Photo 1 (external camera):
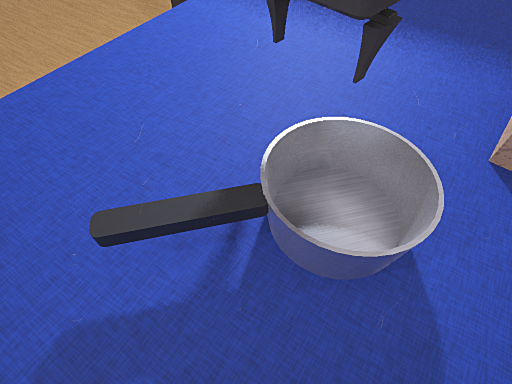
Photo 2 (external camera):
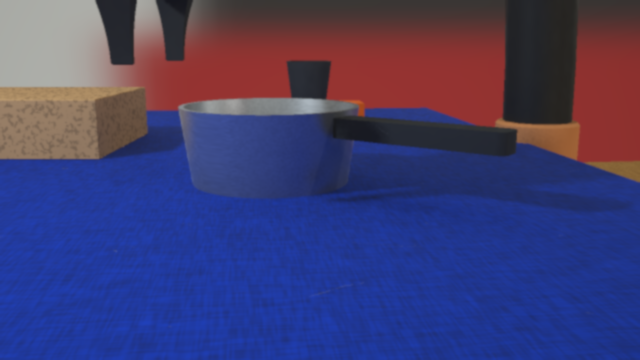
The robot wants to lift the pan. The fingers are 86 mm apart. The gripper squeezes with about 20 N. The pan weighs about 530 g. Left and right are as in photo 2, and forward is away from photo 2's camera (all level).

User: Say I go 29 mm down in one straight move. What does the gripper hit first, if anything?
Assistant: Nothing
